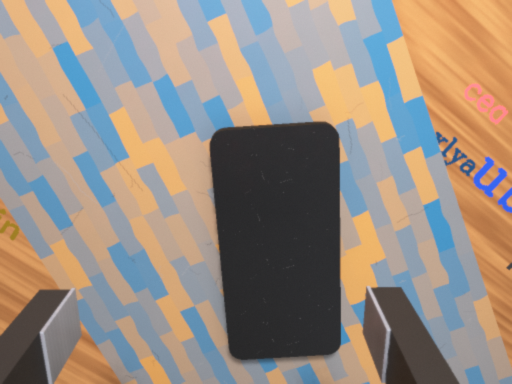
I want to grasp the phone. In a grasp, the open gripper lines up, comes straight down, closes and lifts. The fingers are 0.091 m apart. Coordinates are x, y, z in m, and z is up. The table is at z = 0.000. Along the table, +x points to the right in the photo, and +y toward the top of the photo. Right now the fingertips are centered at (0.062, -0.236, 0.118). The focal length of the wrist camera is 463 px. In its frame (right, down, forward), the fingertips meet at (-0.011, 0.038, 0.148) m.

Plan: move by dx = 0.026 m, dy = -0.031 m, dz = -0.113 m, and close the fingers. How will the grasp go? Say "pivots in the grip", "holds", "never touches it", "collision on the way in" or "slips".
holds

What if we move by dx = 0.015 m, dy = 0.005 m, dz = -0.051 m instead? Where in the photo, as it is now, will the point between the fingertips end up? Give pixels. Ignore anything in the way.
(265, 233)

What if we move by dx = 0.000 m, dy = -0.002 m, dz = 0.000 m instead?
(221, 315)

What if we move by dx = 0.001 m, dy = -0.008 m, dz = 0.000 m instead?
(225, 331)

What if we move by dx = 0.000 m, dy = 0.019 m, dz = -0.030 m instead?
(224, 220)

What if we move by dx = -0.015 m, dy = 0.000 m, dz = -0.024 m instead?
(184, 274)

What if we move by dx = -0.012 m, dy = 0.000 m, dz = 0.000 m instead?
(185, 310)

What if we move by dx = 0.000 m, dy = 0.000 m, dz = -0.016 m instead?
(224, 286)

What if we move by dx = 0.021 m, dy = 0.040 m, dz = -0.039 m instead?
(281, 159)
